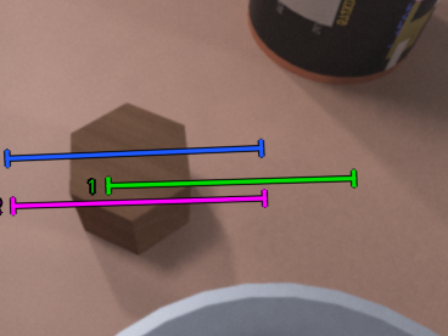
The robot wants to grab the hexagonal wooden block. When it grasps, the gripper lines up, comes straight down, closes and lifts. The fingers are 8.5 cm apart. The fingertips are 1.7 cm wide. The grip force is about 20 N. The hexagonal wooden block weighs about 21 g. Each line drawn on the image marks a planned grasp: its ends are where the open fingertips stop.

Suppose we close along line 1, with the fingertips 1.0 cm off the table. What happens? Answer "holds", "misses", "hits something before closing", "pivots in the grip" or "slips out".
hits something before closing
